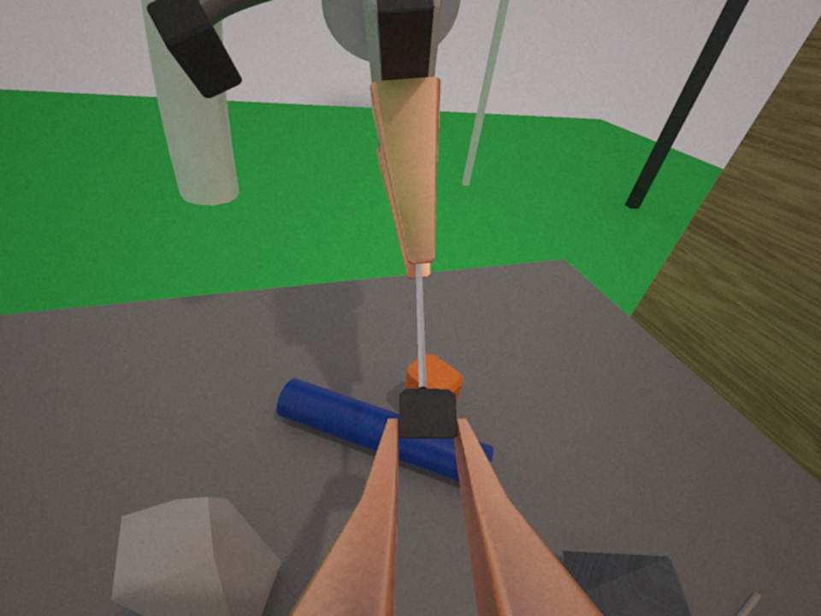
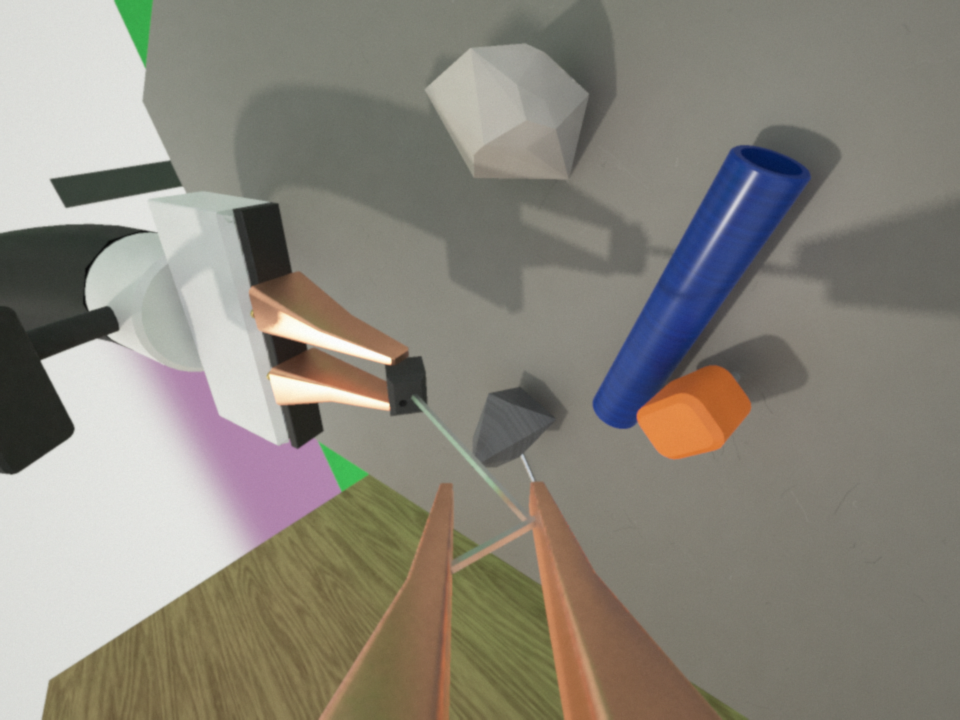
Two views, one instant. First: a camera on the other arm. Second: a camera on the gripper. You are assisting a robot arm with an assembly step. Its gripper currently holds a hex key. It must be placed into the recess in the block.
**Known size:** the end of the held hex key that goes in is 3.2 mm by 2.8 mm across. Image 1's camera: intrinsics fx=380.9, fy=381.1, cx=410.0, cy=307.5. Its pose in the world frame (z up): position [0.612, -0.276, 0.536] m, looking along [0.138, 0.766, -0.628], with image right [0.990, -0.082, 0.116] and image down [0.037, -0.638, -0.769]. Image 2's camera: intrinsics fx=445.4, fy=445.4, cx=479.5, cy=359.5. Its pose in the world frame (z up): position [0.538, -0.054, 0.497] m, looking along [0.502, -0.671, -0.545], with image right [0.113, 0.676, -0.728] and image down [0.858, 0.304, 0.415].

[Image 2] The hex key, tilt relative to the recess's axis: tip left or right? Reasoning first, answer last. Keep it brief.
Tip at (414, 396)
50 mm back along its center line: (483, 471)
If it were straight, that would be at (433, 487)
The difference has a component of 52.6 px right
At about 3.22 px/mm, that's 52.6 / 3.22 = 16.3 mm
Its back end leans asin(16.3 / 50) = 19° that way, so its tip points left
Answer: left
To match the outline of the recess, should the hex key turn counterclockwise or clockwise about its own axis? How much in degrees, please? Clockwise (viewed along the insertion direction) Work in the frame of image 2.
Unclear from this view: probably between 24° clockwise and 5° counterclockwise. I'd look again from closer, or from another side.
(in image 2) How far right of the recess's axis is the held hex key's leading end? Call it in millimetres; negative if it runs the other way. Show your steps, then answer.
Tip at (414, 396), recess at (403, 403)
Gap along the axis ≈ 1.4 mm
Pushed straight in, it lands at (414, 394)
Its miss has a component of 12.5 px right
Scale that way ≈ 2.52 px/mm
Offset = 12.5 / 2.52 = 5.0 mm
Answer: 5.0
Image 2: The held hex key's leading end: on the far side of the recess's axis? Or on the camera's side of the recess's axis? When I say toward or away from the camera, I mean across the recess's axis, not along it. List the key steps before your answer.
Image 2: tip at (414, 396), recess at (403, 403)
Image 1: tip at (422, 388), recess at (433, 390)
Let g be the gap along the axis, d the offset away from image 2's camera, and s the offset to the right in image 2
s ≈ 4.9 mm
In image 2 it looks -1.8 mm out along the axis: 0.57 g + 0.82 d - 0.02 s = -1.8
In image 1 it looks 0.6 mm out along the axis: 0.99 g - 0.03 d - 0.16 s = 0.6
Solving: g = 1.3 mm, d = -3.0 mm
Answer: camera's side
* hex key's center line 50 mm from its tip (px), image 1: (419, 289)
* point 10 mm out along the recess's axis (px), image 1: (432, 362)
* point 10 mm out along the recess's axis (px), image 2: (405, 418)
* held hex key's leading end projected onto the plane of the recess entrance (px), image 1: (422, 392)
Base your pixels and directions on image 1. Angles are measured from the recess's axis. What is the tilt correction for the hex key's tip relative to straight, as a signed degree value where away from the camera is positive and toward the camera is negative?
+19°
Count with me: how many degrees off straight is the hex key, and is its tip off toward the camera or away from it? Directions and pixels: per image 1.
19 degrees, toward the camera.
